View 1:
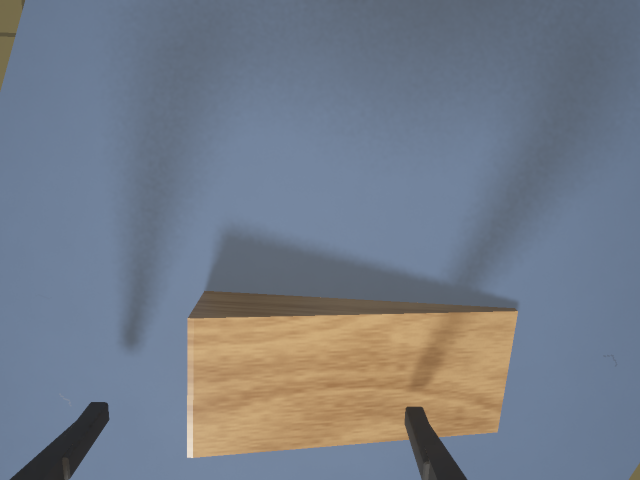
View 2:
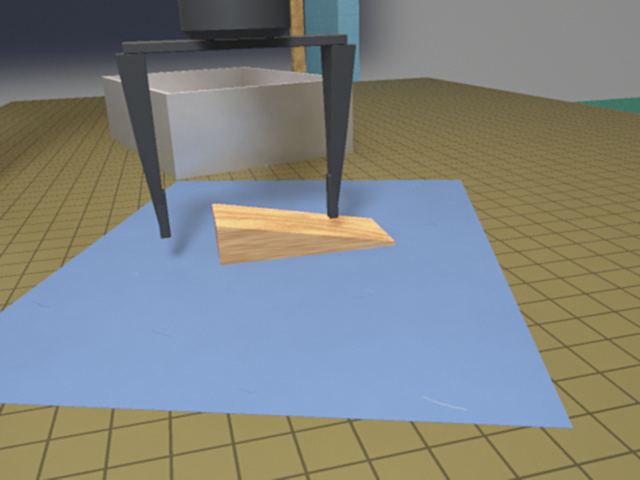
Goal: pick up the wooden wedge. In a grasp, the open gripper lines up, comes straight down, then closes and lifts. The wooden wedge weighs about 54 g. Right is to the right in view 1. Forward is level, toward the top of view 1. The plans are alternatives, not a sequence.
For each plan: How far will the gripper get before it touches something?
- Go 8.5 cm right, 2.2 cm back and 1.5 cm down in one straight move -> About 3.0 cm
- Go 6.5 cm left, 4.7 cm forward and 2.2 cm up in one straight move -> All the way
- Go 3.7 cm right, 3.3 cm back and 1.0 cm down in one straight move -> All the way
